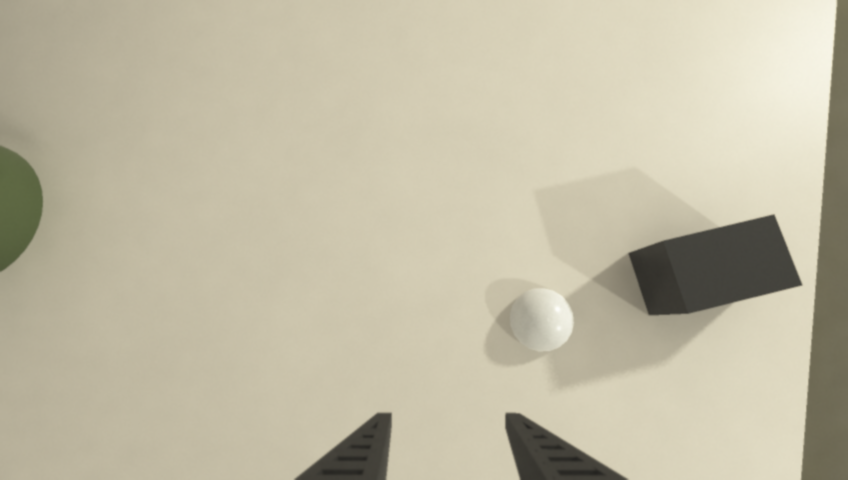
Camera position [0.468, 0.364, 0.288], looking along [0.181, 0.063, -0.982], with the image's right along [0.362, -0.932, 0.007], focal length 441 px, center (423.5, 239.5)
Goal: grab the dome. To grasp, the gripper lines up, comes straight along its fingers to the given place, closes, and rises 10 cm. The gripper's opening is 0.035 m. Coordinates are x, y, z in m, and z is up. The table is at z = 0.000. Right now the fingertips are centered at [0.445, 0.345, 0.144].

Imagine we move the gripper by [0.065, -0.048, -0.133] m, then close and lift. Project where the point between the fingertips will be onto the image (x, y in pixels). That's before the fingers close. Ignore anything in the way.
[543, 301]

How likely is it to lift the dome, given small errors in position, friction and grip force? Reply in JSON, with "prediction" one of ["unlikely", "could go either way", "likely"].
{"prediction": "unlikely"}
